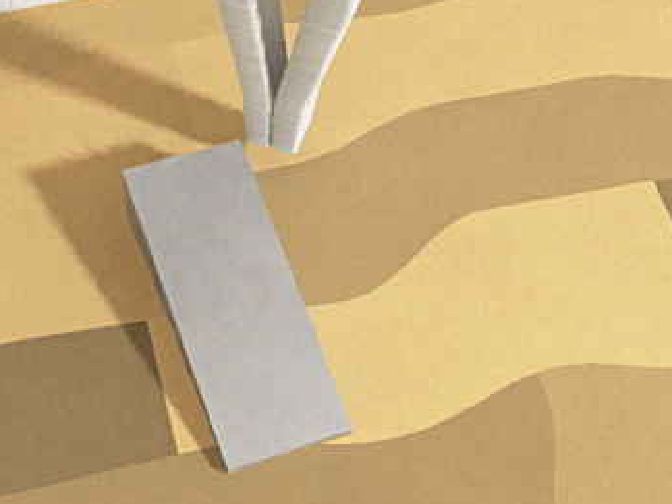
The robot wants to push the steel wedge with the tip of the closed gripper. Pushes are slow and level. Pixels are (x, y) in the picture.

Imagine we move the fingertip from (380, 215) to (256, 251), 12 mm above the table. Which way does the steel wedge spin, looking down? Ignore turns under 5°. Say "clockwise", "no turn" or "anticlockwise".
no turn
